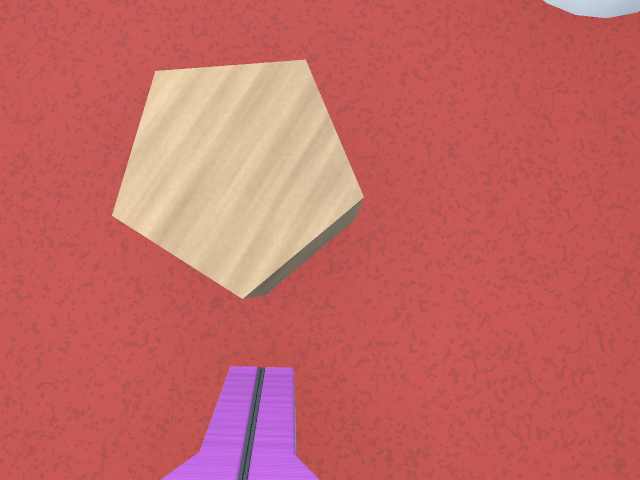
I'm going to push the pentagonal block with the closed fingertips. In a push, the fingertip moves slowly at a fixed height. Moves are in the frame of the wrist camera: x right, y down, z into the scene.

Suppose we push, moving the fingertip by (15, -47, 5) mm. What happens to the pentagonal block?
It slides, and turns counterclockwise by about 30° (seen from above).

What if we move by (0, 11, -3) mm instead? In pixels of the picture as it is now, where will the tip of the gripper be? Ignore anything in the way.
(262, 442)

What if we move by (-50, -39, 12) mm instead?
(94, 240)
